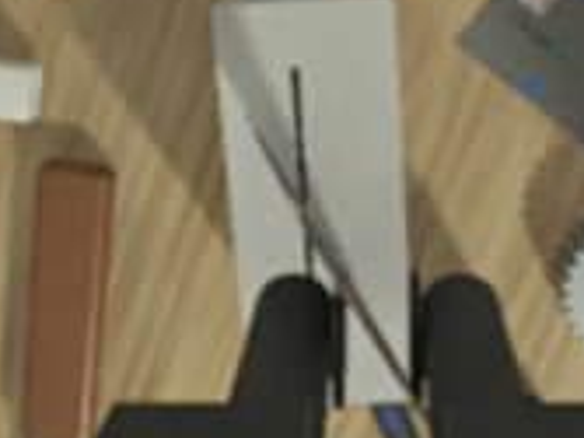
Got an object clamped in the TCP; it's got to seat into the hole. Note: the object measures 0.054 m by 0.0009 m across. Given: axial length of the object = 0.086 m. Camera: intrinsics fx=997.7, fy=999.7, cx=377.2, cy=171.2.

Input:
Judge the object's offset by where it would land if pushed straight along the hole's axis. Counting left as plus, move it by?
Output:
2 mm
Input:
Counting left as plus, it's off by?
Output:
-2 mm
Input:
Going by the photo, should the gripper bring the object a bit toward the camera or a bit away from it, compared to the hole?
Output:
A bit toward the camera, 5 mm.
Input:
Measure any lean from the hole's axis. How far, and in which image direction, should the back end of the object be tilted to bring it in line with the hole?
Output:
12° to the left
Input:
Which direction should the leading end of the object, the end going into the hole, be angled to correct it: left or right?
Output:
right
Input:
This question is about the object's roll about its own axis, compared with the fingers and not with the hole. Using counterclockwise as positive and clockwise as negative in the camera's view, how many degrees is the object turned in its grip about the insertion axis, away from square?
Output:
+29°
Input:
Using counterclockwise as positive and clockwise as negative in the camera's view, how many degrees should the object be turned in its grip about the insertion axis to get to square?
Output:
-29°
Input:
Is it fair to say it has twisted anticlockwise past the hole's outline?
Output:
Yes
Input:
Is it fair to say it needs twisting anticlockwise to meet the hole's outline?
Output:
No
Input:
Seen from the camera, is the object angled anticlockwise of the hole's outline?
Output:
Yes
